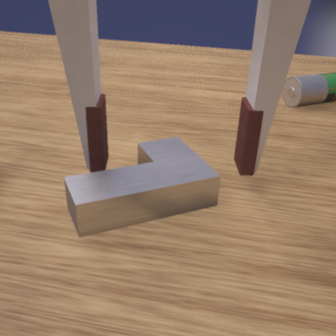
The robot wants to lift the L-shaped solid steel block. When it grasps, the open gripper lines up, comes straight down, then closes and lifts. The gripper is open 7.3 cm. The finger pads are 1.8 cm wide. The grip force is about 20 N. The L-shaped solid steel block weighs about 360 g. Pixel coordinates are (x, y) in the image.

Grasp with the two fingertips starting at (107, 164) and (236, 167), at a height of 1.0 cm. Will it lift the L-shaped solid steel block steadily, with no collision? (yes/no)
yes
